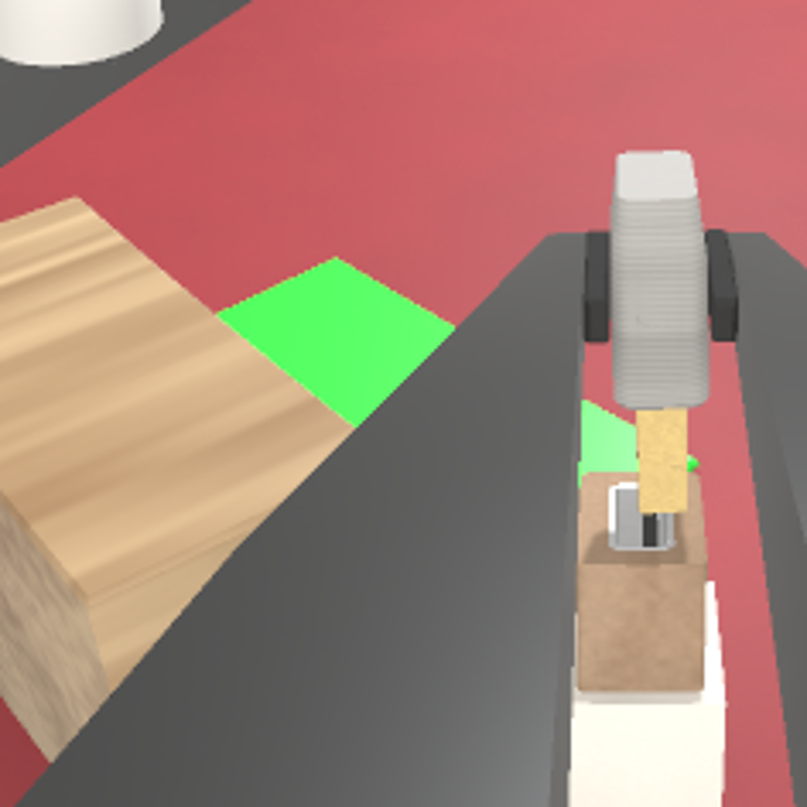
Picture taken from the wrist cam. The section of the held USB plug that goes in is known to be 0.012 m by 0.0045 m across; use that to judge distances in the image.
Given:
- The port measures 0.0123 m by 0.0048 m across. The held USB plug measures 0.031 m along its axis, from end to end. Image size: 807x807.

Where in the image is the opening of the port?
(640, 516)

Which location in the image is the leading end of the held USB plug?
(661, 484)

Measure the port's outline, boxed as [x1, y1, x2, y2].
[614, 487, 667, 546]

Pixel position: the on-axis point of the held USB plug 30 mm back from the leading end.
(655, 186)

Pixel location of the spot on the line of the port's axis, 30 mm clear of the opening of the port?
(642, 217)

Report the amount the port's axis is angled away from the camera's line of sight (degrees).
62°

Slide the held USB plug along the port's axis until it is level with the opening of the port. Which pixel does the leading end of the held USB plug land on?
(661, 510)

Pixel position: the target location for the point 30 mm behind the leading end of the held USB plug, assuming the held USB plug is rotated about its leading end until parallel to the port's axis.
(664, 182)

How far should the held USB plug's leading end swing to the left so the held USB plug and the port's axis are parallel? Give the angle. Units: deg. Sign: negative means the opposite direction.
1

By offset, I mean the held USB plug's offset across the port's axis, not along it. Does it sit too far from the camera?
Yes.

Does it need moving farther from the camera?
No.

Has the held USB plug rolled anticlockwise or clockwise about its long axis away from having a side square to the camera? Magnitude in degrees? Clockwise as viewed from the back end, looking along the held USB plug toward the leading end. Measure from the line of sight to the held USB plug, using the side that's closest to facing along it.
Anticlockwise, 1°

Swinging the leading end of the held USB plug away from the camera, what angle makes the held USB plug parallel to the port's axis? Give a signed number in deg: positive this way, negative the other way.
-2
